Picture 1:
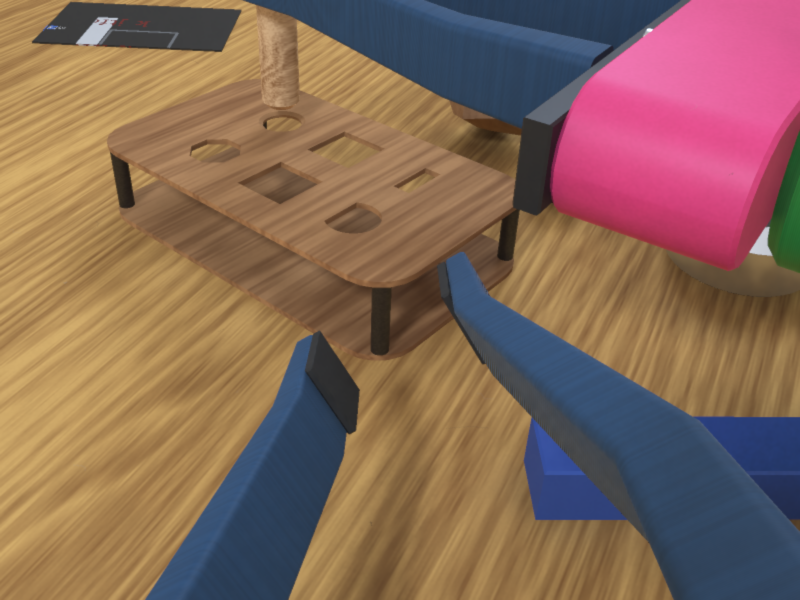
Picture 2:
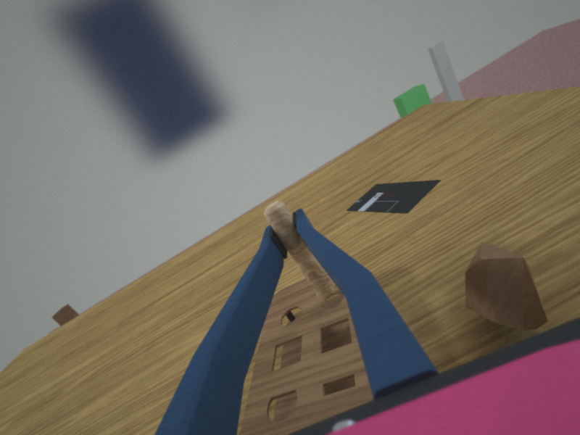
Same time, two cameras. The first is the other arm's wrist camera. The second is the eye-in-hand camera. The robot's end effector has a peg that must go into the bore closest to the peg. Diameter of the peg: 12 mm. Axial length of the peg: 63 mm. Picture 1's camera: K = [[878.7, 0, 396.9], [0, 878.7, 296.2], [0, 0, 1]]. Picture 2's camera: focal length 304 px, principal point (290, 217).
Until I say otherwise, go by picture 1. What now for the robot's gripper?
It's lined up and straight, so push it straight in.
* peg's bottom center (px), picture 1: (281, 104)
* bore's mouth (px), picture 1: (282, 121)
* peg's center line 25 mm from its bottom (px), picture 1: (277, 28)
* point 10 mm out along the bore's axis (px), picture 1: (280, 92)
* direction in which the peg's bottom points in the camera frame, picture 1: [-0.03, 0.80, 0.60]
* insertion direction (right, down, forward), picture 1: [-0.04, 0.80, 0.60]
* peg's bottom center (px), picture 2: (327, 292)
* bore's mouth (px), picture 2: (332, 299)
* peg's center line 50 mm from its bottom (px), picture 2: (283, 224)
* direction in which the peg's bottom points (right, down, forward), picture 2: [0.51, 0.81, 0.31]
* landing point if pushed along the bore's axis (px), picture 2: (332, 299)
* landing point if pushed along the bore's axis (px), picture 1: (282, 121)
